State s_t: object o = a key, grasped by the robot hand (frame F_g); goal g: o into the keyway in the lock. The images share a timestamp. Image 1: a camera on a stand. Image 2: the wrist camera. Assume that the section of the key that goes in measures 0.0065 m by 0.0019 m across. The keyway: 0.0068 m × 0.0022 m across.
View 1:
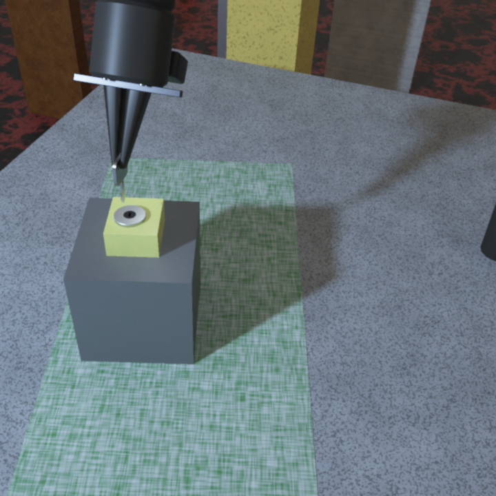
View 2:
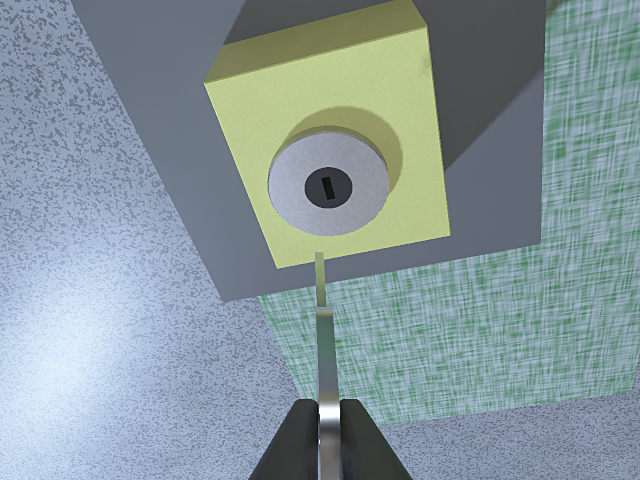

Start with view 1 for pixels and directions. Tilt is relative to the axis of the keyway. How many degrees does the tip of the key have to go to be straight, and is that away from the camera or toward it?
2°, toward the camera
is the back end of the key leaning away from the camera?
no
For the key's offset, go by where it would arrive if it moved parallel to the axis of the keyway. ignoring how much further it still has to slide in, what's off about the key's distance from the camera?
it's too close
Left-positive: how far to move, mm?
-5 mm
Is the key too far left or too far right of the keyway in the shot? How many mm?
Left, 5 mm
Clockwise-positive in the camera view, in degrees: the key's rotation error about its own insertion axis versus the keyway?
14°
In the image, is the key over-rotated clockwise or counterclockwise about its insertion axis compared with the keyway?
clockwise
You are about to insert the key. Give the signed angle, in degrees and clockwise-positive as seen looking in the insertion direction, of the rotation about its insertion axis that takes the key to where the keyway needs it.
-14°
